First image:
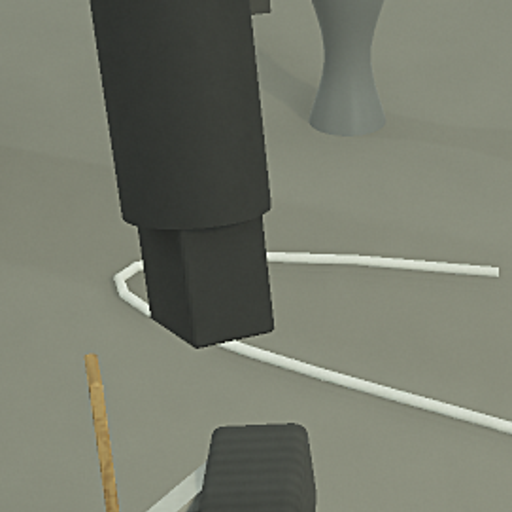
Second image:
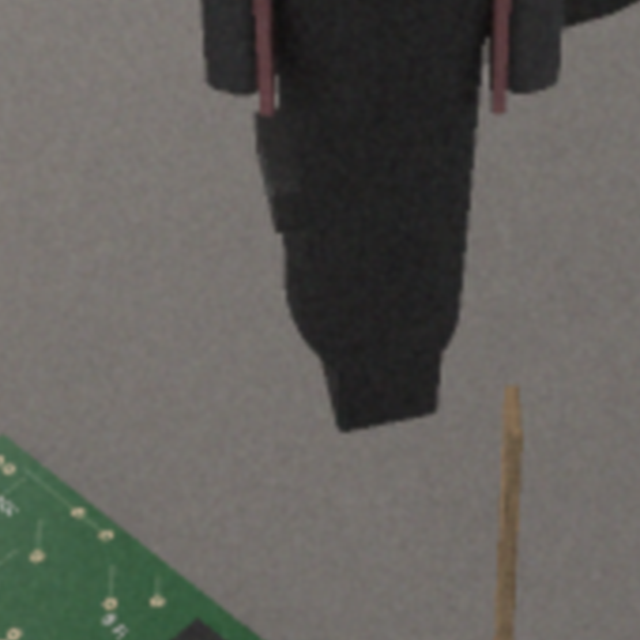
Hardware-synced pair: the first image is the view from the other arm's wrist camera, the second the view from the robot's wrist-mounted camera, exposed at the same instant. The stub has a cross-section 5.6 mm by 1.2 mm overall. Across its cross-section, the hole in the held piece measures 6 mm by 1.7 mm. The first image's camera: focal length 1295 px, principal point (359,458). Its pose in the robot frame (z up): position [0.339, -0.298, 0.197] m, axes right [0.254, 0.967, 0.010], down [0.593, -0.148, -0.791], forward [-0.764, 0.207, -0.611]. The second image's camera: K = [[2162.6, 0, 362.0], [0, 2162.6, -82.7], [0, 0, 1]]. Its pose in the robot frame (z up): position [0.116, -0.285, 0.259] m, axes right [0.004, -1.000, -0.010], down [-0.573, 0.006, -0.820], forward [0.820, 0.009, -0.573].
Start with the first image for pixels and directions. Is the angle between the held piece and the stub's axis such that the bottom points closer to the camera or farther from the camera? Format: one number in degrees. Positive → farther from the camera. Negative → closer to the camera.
-16
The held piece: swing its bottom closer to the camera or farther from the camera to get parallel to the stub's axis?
Farther
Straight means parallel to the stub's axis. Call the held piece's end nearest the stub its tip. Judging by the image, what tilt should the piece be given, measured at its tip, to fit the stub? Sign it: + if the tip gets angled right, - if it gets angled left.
-2°
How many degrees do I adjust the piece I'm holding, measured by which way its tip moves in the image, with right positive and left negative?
-2°
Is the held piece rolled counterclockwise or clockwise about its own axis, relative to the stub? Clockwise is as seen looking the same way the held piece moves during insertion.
Counterclockwise
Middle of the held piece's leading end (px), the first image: (211,326)
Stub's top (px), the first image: (92,367)
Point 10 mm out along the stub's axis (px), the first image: (79,274)
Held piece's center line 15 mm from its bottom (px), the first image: (190,163)
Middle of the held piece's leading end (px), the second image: (370,355)
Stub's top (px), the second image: (513,410)
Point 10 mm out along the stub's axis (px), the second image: (517,320)
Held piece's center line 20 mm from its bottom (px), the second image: (374,223)
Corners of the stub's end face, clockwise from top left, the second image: (504,383), (519,383), (523,437), (507,437)
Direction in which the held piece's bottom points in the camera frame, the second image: [-0.01, 0.63, 0.78]
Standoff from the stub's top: 4.2 mm
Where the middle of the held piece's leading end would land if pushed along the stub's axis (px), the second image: (371,391)
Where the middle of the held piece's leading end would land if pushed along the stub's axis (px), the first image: (213,363)
